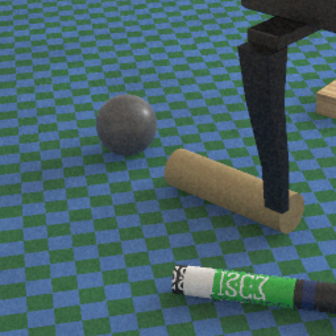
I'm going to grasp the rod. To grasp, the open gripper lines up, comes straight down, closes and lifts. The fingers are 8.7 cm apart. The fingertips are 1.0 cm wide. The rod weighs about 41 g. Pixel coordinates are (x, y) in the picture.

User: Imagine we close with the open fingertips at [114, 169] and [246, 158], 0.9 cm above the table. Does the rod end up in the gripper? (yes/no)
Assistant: no
